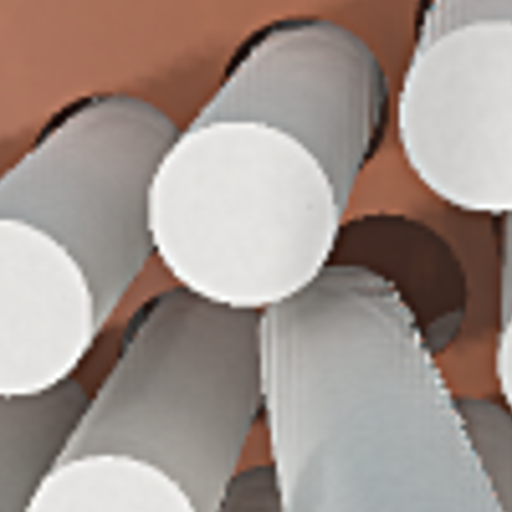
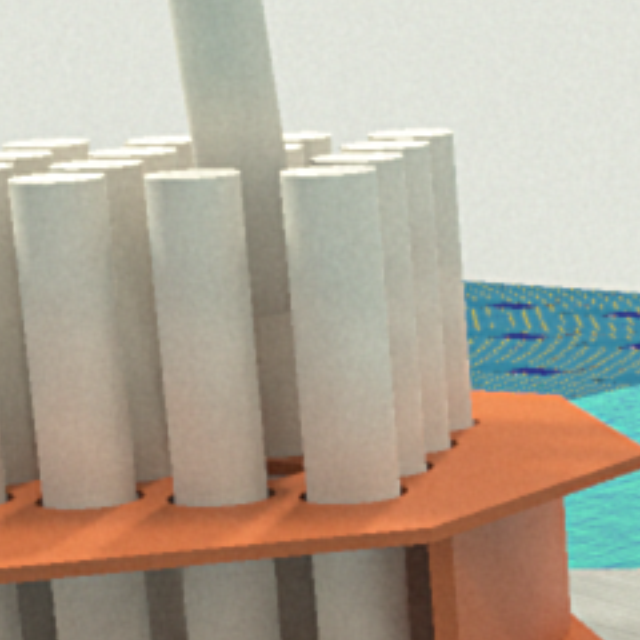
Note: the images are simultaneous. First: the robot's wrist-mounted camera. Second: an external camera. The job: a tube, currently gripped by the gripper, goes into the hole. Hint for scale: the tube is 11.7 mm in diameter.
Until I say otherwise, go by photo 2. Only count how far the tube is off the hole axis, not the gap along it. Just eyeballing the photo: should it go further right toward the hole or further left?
It should go further left.
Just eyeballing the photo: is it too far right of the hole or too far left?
It's too far right.
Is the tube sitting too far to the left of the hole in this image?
No
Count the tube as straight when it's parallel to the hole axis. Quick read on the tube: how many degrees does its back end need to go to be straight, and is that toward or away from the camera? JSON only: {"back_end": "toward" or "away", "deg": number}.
{"back_end": "away", "deg": 9}
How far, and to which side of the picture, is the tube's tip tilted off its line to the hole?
4° to the right
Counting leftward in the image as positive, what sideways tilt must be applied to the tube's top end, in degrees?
-4°
